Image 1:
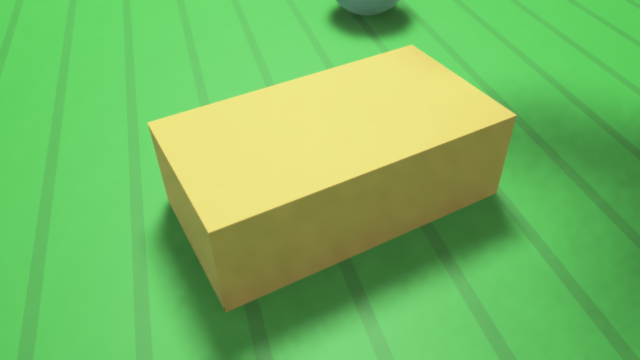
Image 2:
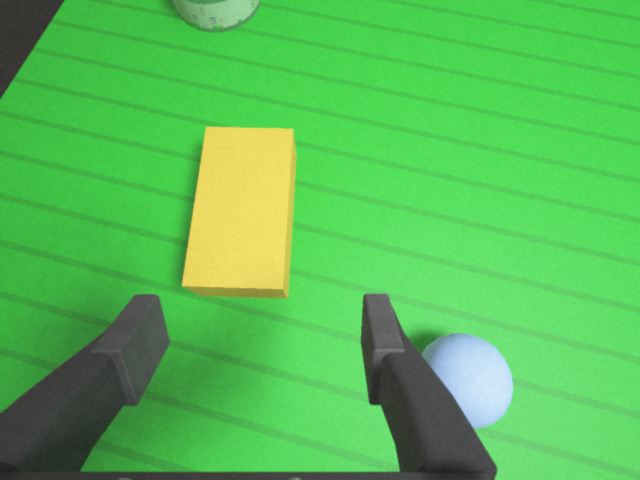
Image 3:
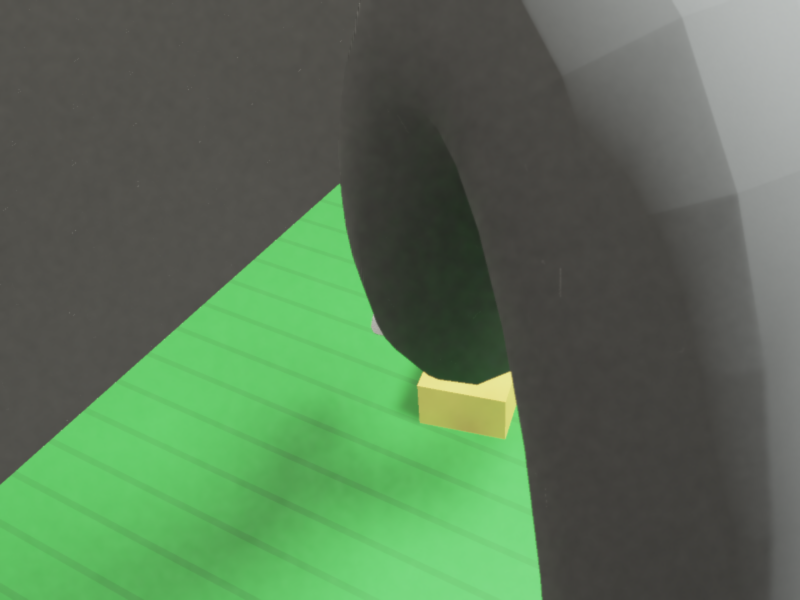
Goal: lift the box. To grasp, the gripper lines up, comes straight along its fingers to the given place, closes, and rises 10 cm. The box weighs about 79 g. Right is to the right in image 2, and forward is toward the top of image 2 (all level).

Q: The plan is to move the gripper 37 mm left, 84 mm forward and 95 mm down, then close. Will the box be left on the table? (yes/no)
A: no
